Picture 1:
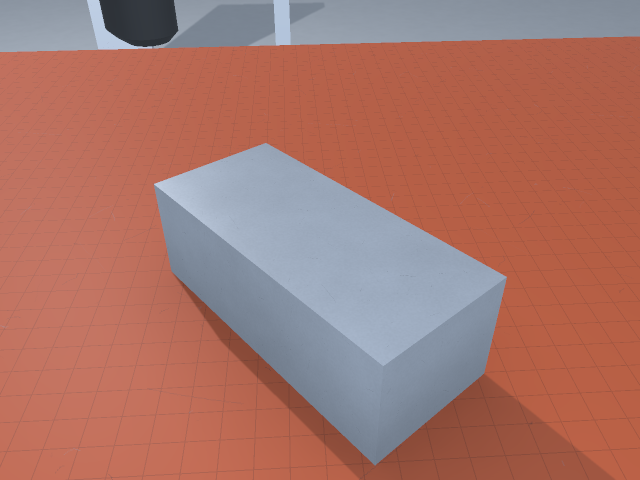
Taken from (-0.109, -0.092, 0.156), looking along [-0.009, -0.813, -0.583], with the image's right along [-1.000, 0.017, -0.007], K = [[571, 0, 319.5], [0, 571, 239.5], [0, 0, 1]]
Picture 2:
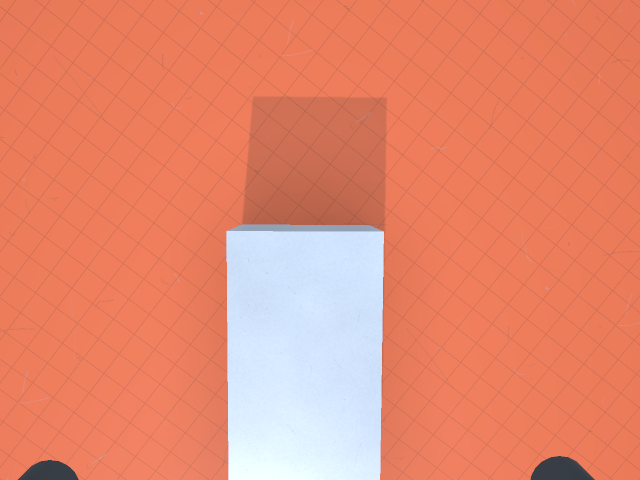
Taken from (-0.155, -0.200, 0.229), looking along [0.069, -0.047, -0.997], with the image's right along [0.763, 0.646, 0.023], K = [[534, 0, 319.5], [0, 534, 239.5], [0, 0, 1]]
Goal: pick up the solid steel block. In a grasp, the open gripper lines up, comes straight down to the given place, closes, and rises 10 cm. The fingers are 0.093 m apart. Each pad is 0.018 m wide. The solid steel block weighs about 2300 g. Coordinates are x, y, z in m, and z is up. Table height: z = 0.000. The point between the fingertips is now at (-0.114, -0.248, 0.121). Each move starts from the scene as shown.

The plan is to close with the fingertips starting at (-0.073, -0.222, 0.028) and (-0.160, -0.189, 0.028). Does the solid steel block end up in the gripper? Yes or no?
No

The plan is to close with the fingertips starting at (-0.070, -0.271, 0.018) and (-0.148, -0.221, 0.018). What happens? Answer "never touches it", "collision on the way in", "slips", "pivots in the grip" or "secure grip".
collision on the way in
